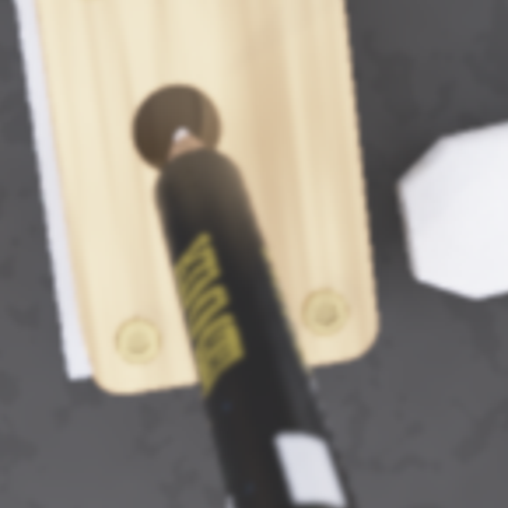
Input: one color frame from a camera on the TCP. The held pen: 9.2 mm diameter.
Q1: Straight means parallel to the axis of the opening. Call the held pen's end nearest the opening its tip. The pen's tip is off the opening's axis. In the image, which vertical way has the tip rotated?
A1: Up
